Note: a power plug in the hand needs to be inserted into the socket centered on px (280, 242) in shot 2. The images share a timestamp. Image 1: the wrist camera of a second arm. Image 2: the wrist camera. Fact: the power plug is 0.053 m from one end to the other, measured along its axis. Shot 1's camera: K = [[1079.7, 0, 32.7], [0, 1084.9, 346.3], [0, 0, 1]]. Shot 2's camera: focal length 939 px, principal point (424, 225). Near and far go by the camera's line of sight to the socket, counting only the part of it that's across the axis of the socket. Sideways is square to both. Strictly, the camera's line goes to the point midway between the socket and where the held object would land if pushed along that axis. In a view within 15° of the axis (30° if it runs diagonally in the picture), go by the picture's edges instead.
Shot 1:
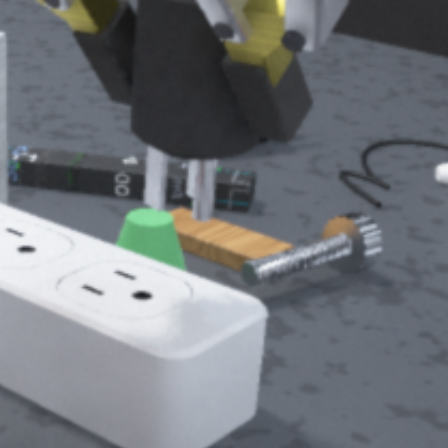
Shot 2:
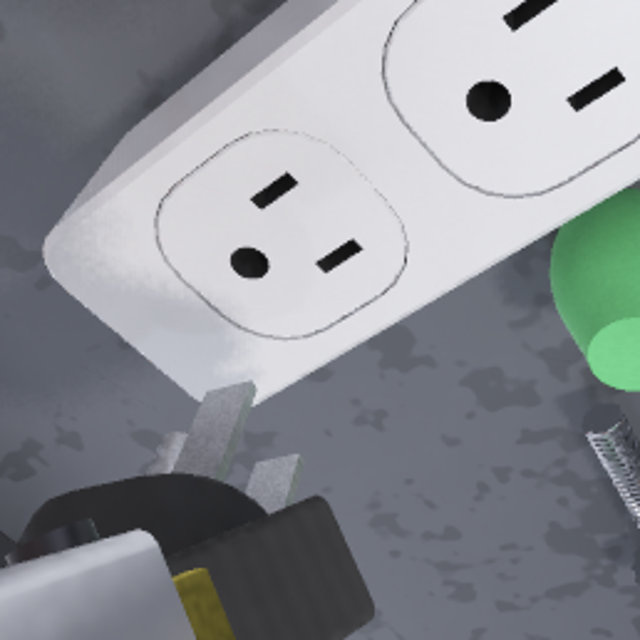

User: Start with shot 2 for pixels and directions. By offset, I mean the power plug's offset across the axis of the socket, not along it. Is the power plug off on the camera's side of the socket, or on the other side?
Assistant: the other side
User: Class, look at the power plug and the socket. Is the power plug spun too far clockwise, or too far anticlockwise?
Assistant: clockwise
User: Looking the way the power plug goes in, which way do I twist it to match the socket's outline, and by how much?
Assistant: Counterclockwise, 16.9°
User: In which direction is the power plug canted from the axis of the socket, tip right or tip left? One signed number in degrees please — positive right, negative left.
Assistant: 0.7
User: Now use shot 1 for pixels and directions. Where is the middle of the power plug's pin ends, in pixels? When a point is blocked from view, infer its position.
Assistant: (187, 210)
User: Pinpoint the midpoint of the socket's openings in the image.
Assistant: (124, 288)
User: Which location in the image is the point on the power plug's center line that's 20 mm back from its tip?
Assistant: (194, 130)
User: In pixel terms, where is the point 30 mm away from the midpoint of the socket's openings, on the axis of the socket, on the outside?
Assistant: (129, 175)
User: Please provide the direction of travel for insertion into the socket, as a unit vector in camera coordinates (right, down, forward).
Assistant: [0.00, 0.88, 0.48]
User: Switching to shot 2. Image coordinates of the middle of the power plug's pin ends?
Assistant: (221, 433)
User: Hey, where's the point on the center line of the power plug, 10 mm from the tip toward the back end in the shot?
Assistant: (196, 496)
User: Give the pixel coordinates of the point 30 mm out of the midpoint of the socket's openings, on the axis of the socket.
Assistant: (218, 398)
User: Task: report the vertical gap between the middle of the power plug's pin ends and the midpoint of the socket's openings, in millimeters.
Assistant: 21.9
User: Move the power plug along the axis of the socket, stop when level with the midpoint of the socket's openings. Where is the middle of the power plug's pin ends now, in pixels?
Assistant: (263, 321)
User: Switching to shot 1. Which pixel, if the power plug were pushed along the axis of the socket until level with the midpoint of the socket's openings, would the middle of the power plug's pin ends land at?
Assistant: (181, 292)
